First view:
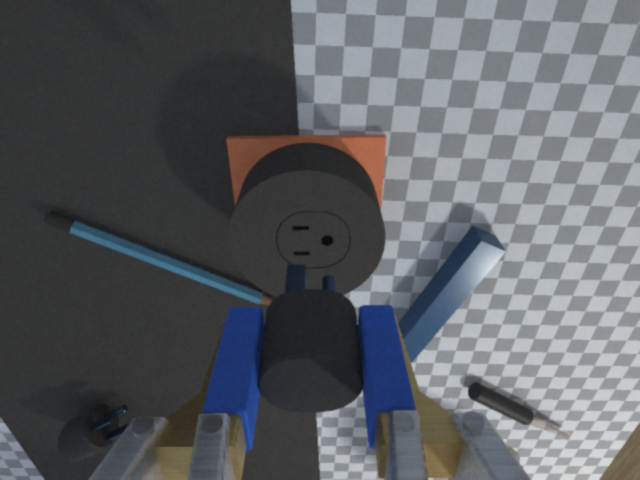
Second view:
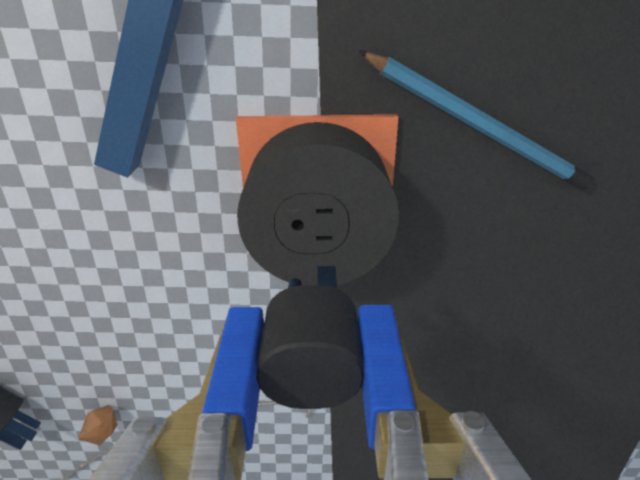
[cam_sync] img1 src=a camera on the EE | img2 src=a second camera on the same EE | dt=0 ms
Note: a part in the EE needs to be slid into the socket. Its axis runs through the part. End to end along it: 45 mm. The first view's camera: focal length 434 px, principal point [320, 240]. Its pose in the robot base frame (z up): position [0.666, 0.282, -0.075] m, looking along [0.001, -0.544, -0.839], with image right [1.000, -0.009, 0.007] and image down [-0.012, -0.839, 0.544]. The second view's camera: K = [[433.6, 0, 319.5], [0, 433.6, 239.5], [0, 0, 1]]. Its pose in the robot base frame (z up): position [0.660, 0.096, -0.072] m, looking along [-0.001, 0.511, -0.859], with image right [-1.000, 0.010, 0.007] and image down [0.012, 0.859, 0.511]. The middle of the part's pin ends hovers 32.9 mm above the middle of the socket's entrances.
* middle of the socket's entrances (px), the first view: [313, 240]
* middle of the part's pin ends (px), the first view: [311, 279]
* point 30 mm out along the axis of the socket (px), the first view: [312, 285]
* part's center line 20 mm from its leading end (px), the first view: [311, 320]
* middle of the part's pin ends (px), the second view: [311, 282]
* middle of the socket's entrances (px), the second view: [311, 224]
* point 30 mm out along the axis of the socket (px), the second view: [311, 265]
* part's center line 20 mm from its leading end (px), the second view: [311, 319]
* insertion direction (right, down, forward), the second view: [-0.01, -0.51, 0.86]
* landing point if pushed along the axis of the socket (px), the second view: [312, 235]
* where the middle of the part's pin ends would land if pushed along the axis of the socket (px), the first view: [312, 230]
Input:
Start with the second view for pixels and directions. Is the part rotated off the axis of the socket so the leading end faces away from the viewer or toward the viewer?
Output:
away
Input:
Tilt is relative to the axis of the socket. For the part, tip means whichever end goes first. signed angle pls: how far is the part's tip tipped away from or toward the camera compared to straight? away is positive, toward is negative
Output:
+1.6°
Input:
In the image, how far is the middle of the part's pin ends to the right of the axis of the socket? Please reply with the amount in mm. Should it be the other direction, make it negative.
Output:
0.4
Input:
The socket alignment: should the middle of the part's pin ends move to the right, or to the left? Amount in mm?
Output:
0.4 mm left
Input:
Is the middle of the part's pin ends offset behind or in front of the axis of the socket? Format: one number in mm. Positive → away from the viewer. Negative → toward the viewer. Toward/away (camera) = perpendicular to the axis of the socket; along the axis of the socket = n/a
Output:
5.1
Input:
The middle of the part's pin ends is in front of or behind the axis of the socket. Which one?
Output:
behind
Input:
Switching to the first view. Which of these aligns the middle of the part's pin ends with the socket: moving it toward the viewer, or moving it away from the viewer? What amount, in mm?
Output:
5.1 mm away
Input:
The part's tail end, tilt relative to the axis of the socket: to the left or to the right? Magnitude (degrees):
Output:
0.1° right
